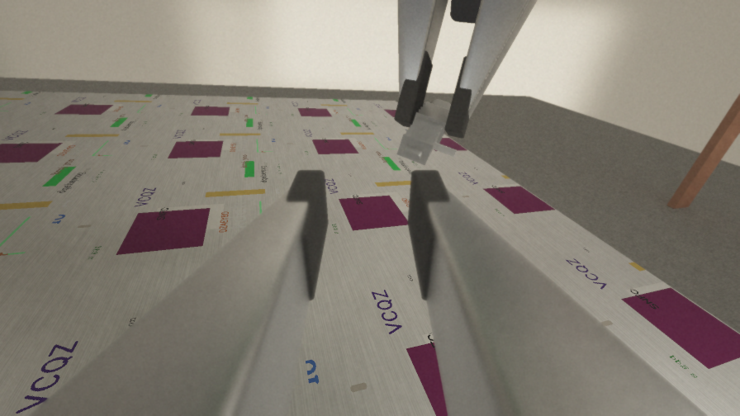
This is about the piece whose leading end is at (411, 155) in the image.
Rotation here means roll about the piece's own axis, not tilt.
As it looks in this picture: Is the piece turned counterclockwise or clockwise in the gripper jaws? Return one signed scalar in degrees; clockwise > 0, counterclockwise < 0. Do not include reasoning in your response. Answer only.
10.0

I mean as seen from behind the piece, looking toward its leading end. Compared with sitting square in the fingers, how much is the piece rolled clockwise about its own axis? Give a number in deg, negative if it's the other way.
-10.0

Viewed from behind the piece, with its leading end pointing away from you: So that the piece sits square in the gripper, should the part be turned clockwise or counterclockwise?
Clockwise
